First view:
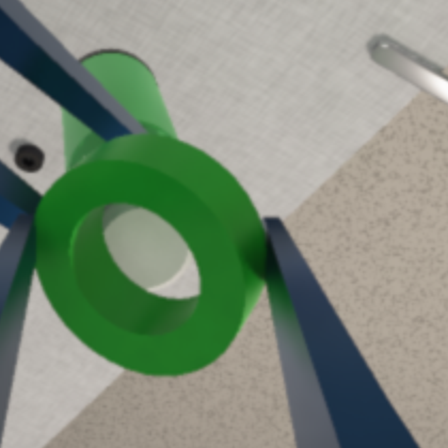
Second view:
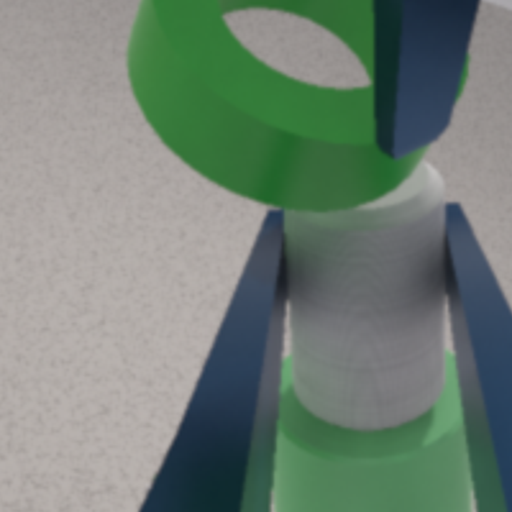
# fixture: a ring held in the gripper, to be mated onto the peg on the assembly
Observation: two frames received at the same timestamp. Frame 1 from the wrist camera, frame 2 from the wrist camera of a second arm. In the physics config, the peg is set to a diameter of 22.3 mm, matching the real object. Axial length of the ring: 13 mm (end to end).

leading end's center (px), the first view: (162, 236)
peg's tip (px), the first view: (143, 249)
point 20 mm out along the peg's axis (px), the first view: (156, 302)
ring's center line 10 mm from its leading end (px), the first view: (139, 262)
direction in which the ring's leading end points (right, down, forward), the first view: [0.45, -0.24, 0.86]
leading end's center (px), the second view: (283, 78)
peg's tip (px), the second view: (362, 174)
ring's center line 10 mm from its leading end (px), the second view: (308, 24)
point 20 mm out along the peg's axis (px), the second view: (358, 38)
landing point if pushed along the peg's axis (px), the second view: (290, 203)
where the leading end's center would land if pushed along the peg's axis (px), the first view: (150, 194)
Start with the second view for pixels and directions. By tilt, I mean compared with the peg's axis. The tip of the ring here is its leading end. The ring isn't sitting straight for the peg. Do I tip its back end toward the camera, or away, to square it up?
Away
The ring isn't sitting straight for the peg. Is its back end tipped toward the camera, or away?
Toward
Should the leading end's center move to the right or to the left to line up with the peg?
right
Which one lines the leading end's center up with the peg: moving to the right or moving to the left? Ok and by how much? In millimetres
right, 10 mm
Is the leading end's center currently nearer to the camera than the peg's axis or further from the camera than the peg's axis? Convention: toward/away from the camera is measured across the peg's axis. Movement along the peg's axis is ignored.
nearer
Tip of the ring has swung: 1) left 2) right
1
